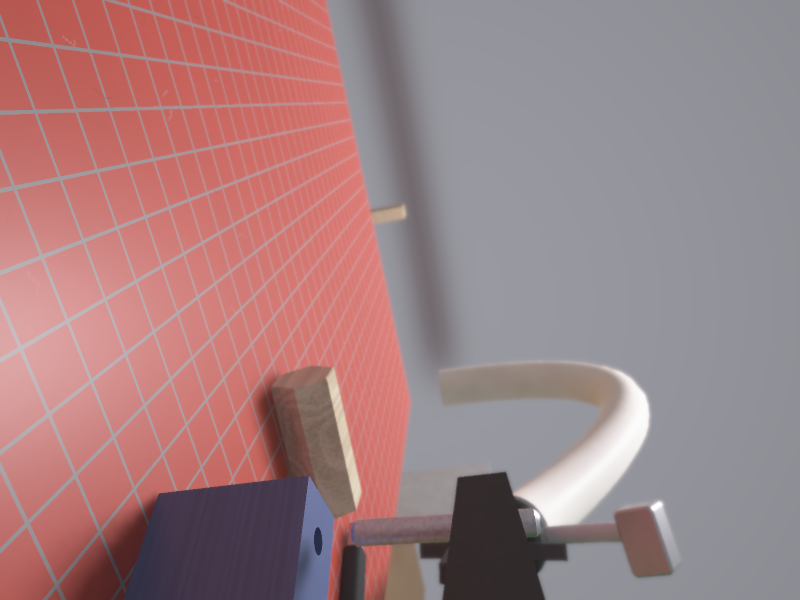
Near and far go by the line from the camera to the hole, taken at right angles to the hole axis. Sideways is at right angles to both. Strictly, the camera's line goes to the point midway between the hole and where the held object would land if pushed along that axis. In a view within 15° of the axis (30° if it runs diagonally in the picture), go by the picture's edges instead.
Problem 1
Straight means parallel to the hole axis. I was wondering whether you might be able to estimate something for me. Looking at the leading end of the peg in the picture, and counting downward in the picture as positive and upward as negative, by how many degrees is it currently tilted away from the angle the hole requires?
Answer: -2.3°
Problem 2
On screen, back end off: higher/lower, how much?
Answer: Lower, 2.3°
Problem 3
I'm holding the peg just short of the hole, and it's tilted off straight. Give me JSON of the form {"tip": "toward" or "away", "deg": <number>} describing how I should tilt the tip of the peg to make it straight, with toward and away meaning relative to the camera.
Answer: {"tip": "away", "deg": 2.3}
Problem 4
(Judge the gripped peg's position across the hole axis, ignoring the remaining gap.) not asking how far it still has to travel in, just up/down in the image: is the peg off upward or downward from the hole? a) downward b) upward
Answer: b
